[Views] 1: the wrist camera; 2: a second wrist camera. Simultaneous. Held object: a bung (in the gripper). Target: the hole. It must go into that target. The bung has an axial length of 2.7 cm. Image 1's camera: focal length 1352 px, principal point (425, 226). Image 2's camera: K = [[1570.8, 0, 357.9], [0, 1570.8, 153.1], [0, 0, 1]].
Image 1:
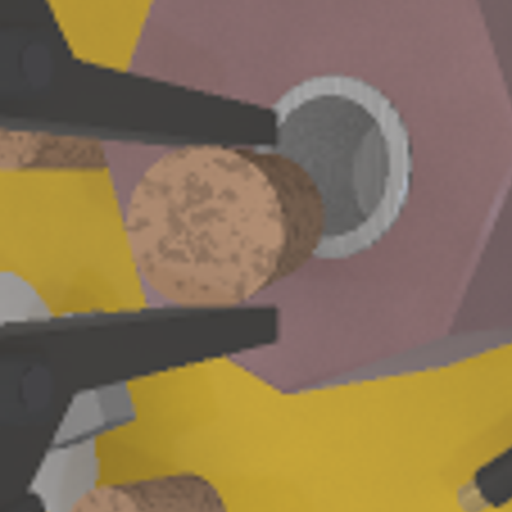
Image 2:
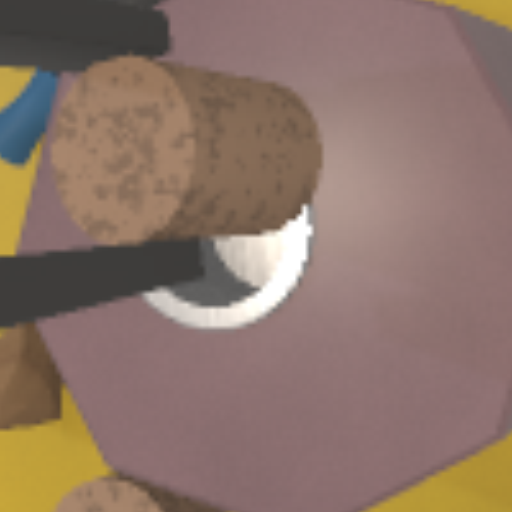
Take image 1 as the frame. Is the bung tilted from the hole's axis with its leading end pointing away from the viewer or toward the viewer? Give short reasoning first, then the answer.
Leading end at (262, 215)
20 mm back along its center line: (220, 224)
If it were straight, that would be at (182, 213)
The difference has a component of 34.2 px toward the viewer
At about 5.68 px/mm, that's 34.2 / 5.68 = 6.0 mm
Its rear end leans asin(6.0 / 20) = 17° that way, so its leading end points away from the viewer
So: Away
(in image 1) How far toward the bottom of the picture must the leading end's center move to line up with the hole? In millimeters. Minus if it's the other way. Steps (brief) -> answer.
Leading end at (262, 215), hole at (327, 166)
Gap along the axis ≈ 3.5 mm
Pushed straight in, it lands at (274, 216)
Its miss has a component of 53.4 px toward the bottom of the picture
Scale that way ≈ 6.36 px/mm
Offset = 53.4 / 6.36 = 8.4 mm
So: -8.4
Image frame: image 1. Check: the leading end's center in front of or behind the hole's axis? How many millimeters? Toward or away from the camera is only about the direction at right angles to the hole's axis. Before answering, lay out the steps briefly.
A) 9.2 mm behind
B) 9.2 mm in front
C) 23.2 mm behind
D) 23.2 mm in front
Image 1: leading end at (262, 215), hole at (327, 166)
Image 2: leading end at (260, 157), hole at (211, 225)
Let g be the gap along the axis, d the offset away from image 1's camera, and s the offset downward in image 1
s ≈ 8.4 mm
In image 1 it looks 9.4 mm out along the axis: 0.53 g + 0.85 d - 0.03 s = 9.4
In image 2 it looks -7.4 mm out along the axis: 0.38 g - 0.93 d - 0.02 s = -7.4
Solving: g = 3.5 mm, d = 9.2 mm
So: A
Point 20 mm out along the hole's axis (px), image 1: (253, 158)
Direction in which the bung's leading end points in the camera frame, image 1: [0.18, -0.07, 0.98]
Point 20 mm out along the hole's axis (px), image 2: (149, 232)
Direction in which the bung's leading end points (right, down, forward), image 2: [0.57, 0.04, 0.82]
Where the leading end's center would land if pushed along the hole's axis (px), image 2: (269, 157)
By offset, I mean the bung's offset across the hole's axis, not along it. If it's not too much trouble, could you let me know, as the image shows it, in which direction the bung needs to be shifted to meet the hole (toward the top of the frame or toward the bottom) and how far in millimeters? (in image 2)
Toward the bottom of the frame, 8.7 mm
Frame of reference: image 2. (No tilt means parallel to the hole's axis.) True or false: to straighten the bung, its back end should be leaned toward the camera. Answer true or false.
true
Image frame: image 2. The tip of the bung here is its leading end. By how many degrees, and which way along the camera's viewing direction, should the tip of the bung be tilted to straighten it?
18° away from the camera
